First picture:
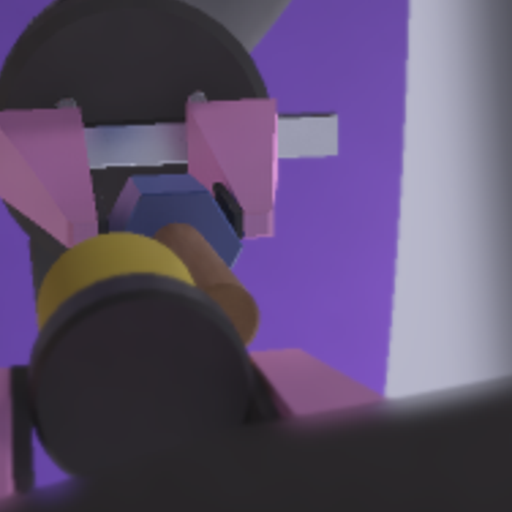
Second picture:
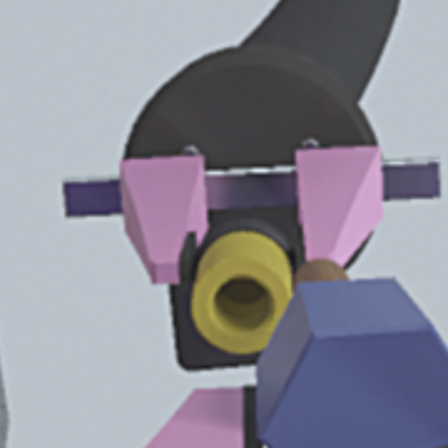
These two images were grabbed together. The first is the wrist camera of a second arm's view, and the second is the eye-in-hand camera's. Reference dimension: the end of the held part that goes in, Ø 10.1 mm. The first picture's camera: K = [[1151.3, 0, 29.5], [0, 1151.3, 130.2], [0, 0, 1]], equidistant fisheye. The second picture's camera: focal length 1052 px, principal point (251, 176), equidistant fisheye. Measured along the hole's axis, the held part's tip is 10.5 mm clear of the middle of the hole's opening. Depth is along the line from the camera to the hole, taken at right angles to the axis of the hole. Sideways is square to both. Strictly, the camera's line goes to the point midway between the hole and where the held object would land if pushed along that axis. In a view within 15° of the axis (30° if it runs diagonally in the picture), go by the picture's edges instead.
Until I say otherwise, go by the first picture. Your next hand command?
Swing the held part's rear end 6° to the near side, pivoting on its leading end. Shift the held part 12 mm left and 11 mm to the near side. Then slide it straight in.
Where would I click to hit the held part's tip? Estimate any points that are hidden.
(223, 321)
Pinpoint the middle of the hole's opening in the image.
(117, 309)
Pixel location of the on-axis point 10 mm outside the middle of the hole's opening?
(109, 284)
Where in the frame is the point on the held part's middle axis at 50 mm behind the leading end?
(179, 254)
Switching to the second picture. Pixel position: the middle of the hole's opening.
(241, 306)
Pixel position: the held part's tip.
(320, 285)
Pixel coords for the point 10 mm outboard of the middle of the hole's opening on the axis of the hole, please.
(239, 322)
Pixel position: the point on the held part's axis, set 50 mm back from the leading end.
(347, 352)
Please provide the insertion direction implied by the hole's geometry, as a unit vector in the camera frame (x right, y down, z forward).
[0.02, -0.18, 0.98]
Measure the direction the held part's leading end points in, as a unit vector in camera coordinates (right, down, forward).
[0.00, -0.07, 1.00]
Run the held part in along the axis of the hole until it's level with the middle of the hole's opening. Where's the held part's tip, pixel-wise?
(318, 270)
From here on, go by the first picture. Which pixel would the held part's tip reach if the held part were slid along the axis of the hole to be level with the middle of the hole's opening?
(238, 349)
